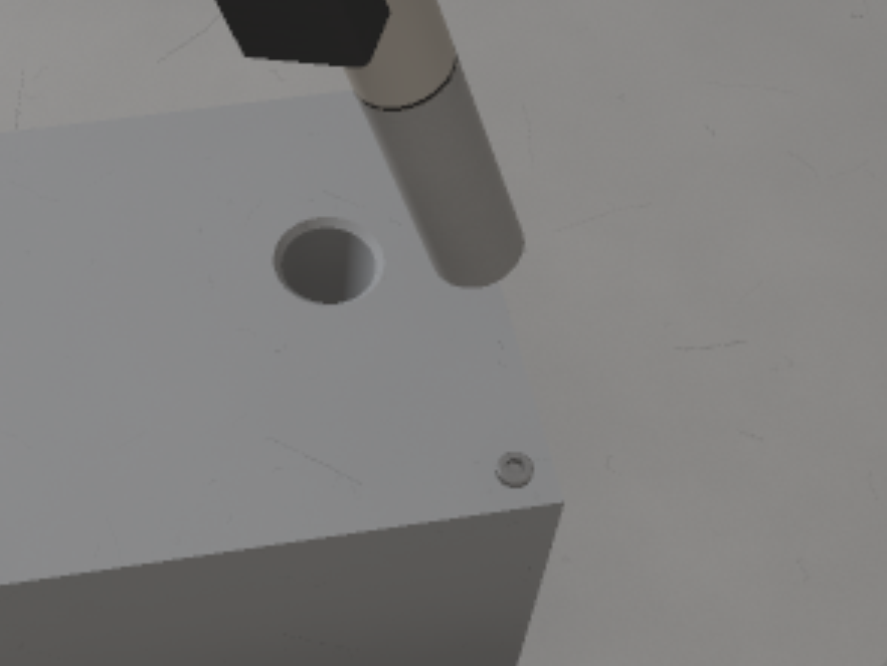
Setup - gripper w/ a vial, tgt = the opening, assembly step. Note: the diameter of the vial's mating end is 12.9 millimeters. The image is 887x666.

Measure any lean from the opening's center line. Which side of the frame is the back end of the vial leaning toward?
Left
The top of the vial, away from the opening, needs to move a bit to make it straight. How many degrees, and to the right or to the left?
19° to the right
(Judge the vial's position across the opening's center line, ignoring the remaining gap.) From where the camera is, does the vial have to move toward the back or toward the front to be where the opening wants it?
back
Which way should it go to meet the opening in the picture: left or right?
Left
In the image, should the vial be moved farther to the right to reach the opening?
No
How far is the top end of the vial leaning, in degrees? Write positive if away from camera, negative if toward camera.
-4°
